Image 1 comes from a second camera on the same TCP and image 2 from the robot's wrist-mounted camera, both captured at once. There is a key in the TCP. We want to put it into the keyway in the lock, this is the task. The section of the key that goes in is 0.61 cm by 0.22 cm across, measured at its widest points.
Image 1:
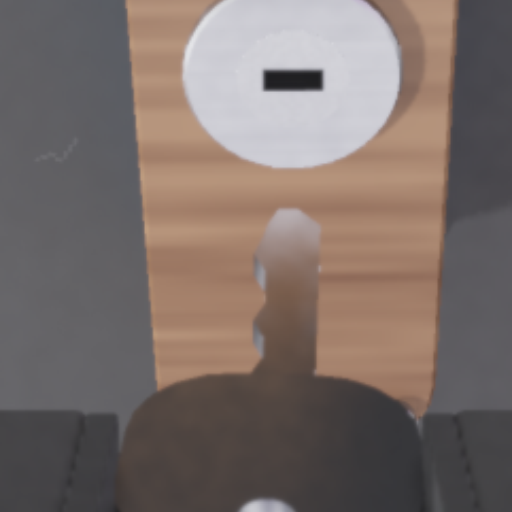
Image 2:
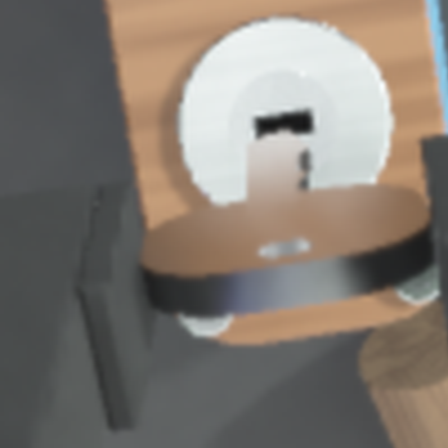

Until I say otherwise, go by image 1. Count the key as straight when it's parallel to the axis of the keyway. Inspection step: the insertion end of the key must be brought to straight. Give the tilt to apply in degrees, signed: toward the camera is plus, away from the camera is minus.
7°
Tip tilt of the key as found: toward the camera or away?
As found, the tip is tilted 7° away from the camera.
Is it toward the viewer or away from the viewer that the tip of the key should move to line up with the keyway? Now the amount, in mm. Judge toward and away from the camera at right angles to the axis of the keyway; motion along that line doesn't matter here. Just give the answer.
away, 0.1 mm
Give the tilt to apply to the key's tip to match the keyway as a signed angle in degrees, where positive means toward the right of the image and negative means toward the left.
-2°
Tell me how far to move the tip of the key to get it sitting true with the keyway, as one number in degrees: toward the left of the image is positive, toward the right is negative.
2°
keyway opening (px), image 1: (292, 79)
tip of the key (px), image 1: (288, 219)
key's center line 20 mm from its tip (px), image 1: (280, 335)
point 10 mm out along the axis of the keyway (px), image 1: (293, 130)
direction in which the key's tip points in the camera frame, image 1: [0.04, -0.48, 0.88]
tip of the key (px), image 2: (279, 144)
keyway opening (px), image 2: (283, 125)
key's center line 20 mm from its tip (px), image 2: (282, 191)
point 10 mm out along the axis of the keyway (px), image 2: (279, 132)
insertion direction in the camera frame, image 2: [0.07, -0.17, 0.98]
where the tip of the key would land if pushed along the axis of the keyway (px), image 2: (289, 124)
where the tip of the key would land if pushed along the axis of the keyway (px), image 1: (286, 79)
